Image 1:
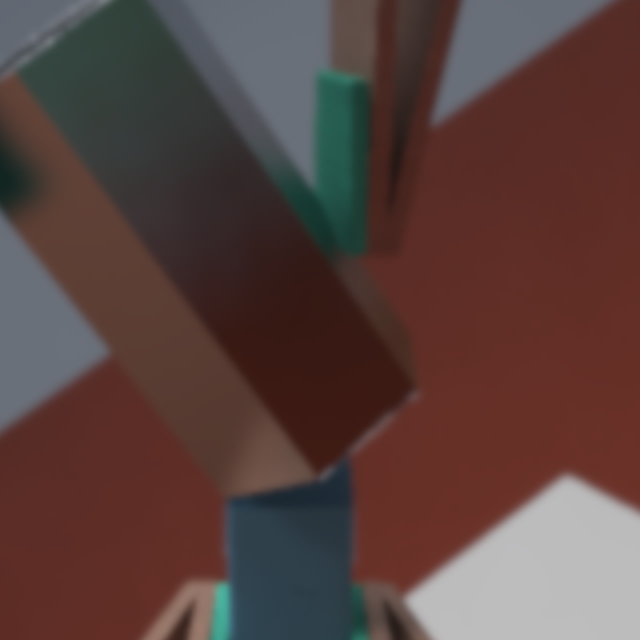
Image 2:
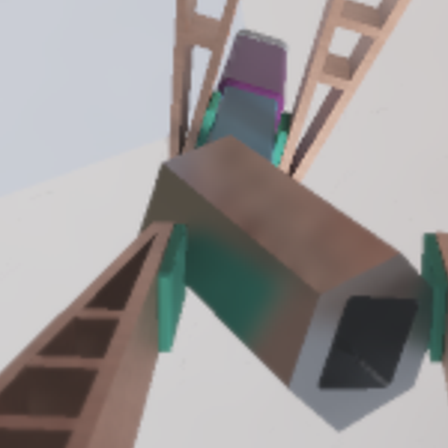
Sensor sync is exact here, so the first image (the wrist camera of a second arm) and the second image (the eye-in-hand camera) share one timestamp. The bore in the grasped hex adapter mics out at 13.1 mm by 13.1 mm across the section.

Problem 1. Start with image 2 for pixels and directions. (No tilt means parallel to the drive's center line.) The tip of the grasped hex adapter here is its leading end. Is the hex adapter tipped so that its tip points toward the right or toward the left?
Its tip points toward the left.

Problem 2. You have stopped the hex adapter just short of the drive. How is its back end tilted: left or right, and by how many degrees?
Right, 34°

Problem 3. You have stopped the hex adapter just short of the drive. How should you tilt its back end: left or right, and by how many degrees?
Left, 34°

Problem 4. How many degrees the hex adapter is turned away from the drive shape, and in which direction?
3° clockwise

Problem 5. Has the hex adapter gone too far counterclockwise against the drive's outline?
No

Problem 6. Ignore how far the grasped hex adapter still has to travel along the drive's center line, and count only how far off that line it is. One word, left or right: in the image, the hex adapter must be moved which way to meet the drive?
right
